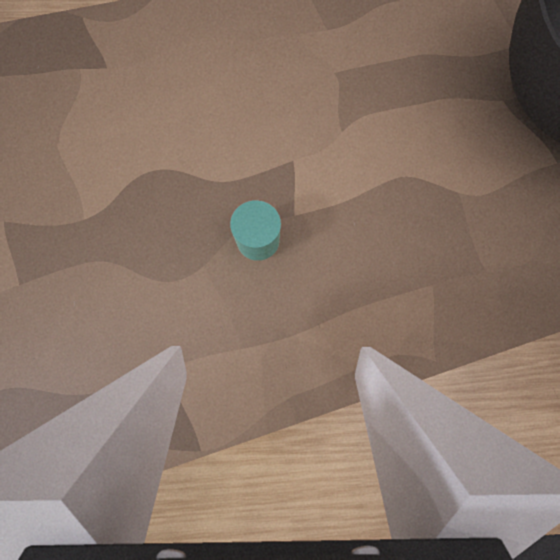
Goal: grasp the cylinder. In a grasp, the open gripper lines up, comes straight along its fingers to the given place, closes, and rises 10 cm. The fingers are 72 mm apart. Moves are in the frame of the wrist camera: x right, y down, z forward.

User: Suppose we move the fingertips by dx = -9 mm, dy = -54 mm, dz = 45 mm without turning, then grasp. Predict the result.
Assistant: It's held firmly, and lifts cleanly.

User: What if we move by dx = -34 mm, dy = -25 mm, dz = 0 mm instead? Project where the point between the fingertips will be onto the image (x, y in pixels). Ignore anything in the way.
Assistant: (188, 300)

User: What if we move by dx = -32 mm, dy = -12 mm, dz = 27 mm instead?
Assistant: (210, 321)

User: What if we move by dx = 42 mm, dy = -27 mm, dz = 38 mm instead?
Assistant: (348, 291)
